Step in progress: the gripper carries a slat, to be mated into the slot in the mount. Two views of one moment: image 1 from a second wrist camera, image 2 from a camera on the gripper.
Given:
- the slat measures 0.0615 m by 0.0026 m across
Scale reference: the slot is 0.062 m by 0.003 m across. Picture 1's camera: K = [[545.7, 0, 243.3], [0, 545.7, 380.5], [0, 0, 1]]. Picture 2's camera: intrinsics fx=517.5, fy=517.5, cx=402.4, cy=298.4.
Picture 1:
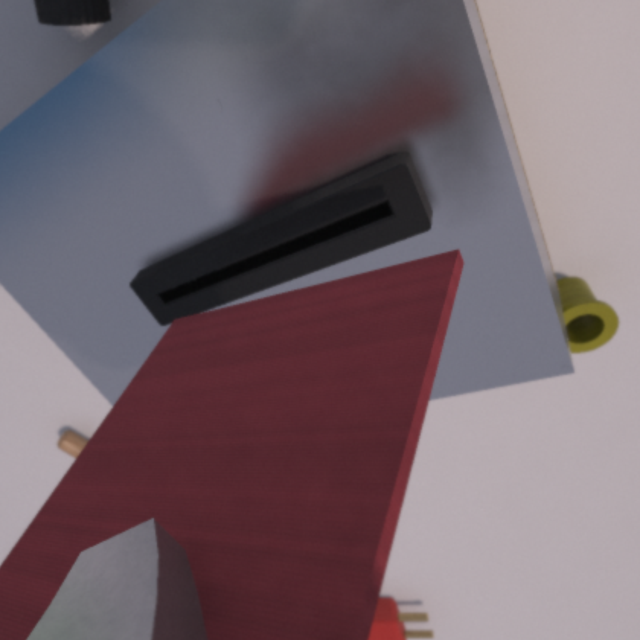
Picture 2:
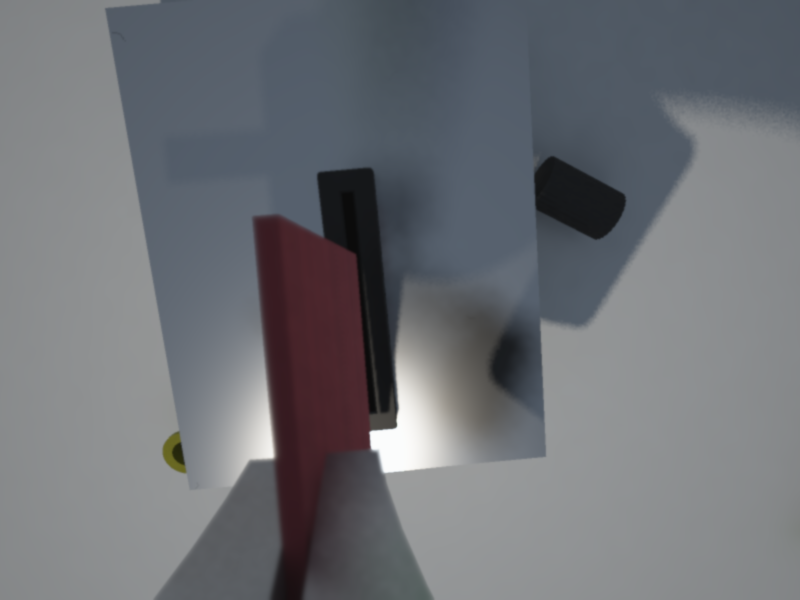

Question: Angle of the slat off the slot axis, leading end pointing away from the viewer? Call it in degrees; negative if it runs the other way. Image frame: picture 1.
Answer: -7
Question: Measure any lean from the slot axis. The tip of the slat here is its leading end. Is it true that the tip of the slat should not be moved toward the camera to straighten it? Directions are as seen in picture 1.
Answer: Yes
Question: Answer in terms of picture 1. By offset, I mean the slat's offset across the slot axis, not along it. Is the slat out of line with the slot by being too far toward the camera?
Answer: Yes
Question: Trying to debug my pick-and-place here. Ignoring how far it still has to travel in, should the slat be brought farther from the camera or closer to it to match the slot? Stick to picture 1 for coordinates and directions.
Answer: Farther
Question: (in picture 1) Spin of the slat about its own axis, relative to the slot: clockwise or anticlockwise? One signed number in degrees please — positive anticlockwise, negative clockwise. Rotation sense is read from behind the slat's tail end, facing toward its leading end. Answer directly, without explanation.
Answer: -1
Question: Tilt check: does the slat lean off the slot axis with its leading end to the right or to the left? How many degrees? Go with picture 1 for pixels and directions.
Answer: right, 4°
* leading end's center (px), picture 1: (292, 295)
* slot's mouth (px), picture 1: (259, 261)
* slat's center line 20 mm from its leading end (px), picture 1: (252, 371)
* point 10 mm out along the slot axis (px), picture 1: (247, 285)
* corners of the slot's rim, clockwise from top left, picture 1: (157, 295), (386, 202), (392, 215), (164, 304)
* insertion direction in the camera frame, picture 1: [0.28, -0.68, 0.68]
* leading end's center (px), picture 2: (361, 384)
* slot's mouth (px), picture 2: (358, 306)
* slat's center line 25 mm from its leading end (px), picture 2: (348, 409)
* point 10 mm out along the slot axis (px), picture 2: (356, 314)
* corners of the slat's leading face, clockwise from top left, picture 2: (345, 255), (356, 255), (377, 510), (366, 510)
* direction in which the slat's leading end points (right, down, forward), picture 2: [0.01, -0.03, 1.00]
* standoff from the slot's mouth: 22.1 mm
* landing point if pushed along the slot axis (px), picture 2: (365, 357)
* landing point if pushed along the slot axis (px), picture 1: (315, 236)
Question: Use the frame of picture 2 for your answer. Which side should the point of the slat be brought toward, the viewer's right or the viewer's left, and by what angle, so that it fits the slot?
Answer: The viewer's left, 2°
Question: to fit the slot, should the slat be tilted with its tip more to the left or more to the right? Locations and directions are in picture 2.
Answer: left
